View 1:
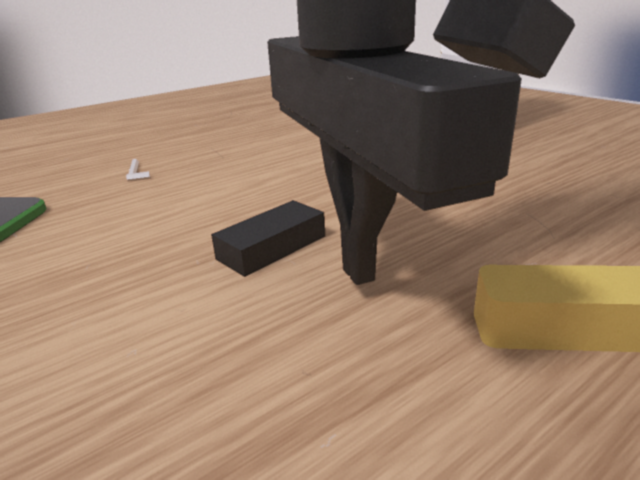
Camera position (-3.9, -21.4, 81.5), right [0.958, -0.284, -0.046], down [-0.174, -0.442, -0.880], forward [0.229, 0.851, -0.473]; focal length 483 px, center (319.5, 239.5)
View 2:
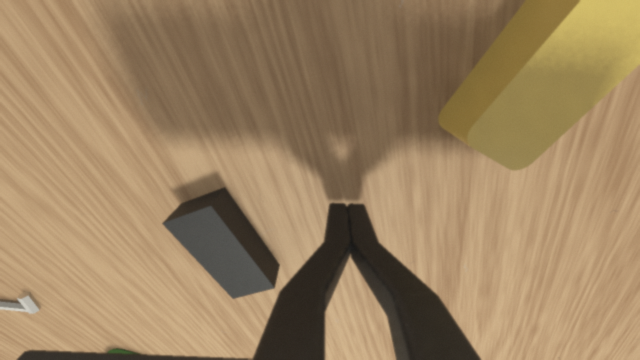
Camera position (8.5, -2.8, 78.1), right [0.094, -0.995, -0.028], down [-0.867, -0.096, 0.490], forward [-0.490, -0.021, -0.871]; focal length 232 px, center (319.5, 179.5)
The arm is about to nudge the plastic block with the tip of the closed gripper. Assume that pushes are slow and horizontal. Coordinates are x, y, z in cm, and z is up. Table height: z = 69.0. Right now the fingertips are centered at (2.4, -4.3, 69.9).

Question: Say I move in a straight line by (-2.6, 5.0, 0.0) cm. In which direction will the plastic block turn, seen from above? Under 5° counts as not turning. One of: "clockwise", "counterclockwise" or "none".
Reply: none

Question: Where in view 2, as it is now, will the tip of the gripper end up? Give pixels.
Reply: (237, 246)
